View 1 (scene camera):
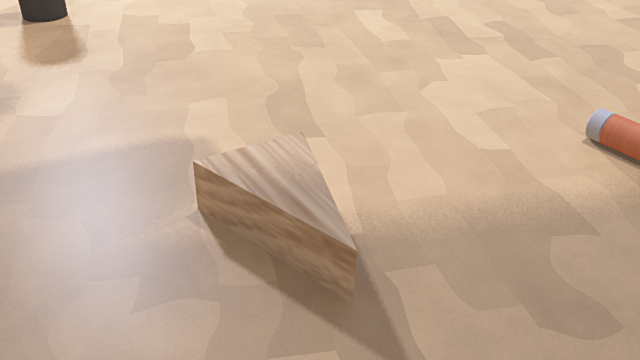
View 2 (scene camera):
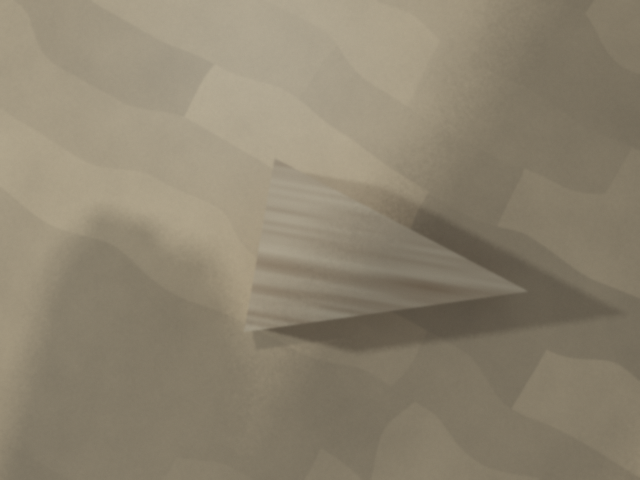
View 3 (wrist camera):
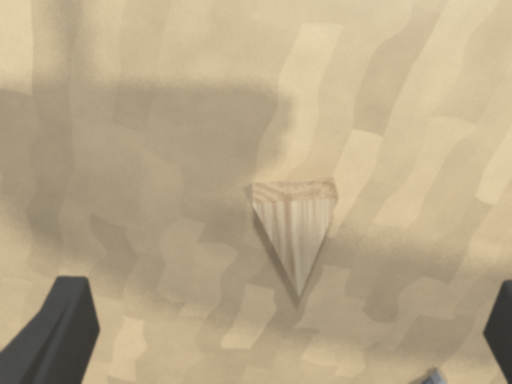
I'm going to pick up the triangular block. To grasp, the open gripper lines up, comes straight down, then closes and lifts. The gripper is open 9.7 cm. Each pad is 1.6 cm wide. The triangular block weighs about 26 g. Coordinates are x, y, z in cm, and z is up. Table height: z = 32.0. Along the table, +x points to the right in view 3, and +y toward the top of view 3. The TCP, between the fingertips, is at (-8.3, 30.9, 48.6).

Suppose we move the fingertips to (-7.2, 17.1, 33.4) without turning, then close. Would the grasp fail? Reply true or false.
false

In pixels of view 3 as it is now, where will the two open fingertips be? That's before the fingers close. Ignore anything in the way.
(214, 284) and (359, 286)
